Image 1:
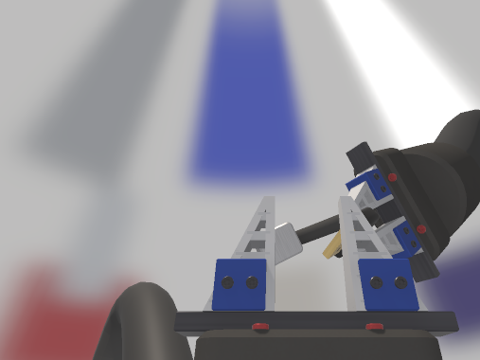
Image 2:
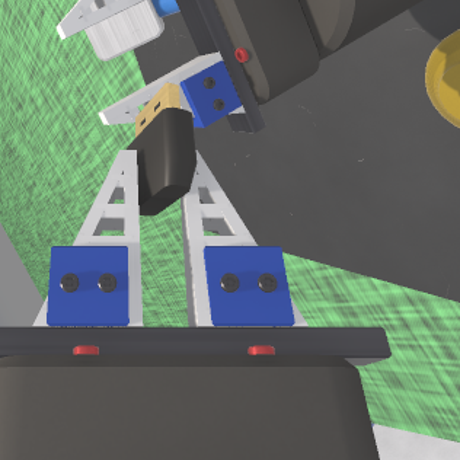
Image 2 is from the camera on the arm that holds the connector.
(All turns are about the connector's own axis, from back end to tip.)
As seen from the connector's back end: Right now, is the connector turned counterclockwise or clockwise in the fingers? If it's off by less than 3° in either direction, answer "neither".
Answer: Clockwise
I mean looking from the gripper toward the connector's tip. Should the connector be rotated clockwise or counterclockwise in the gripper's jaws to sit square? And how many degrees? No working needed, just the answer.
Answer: 23.1° counterclockwise
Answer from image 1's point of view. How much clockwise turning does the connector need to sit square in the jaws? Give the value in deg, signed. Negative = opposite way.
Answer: 23.1
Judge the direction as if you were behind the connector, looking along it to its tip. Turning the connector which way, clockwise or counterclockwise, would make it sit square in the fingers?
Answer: Counterclockwise
